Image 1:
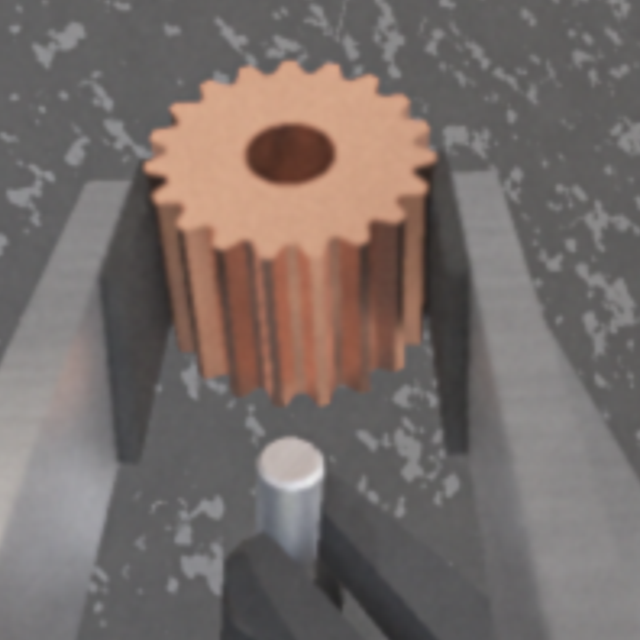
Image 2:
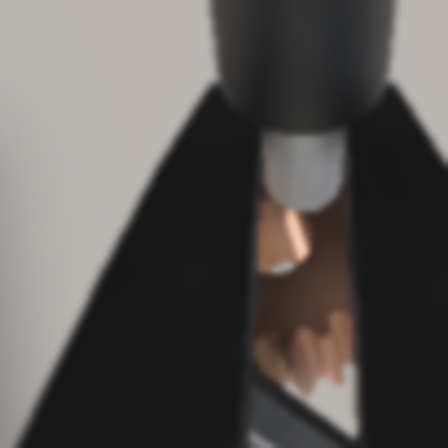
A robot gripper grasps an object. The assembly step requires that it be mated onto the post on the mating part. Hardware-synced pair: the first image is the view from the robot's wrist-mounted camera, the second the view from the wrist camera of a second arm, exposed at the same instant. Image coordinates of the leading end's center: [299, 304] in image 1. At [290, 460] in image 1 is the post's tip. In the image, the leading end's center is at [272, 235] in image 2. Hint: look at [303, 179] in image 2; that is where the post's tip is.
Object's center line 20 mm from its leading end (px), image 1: [290, 163]
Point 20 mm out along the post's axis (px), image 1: [298, 332]
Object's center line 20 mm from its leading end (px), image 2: [292, 291]
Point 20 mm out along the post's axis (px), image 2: [303, 253]
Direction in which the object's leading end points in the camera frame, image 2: [-0.11, -0.48, -0.87]
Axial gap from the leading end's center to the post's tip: 2.01 cm
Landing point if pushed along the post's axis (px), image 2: [268, 159]
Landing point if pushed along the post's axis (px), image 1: [292, 432]
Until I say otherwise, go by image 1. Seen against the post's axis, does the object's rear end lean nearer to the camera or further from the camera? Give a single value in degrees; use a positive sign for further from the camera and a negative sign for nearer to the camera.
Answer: -4
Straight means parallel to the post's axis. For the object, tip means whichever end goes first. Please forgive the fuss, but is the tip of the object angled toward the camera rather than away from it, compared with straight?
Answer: No
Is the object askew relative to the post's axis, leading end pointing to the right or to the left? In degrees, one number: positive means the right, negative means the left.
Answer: 5
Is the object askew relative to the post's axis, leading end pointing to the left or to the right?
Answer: Right
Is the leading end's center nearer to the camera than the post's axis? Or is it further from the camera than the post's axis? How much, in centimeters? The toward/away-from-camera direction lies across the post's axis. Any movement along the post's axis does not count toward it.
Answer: Further, 0.41 cm
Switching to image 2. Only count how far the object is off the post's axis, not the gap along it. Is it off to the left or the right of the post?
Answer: left
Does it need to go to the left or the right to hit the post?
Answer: right
